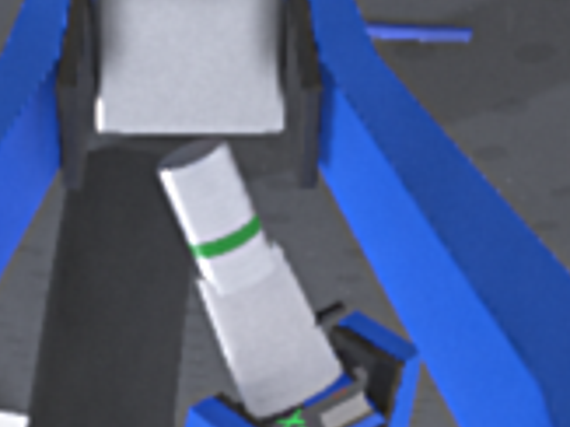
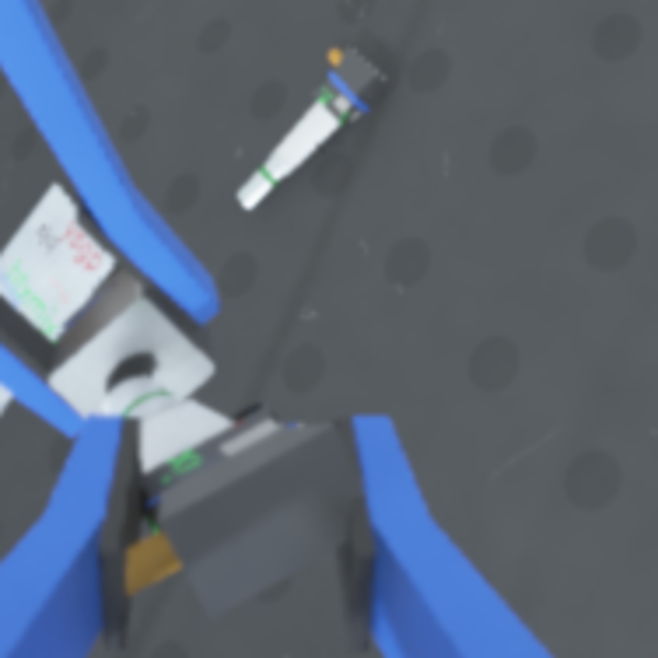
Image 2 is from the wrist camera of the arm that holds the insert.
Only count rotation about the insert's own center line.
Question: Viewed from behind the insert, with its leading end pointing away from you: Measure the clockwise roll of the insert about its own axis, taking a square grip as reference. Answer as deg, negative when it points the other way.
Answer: -26
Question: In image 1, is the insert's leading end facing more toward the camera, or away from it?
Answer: toward
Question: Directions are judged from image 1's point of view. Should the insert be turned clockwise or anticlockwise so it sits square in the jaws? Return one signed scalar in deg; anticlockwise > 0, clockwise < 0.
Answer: 26
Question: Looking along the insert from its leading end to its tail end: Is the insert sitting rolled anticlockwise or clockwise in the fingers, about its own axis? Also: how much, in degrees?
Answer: 26 degrees clockwise
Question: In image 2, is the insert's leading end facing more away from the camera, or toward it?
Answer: away
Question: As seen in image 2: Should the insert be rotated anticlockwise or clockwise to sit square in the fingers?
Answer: clockwise
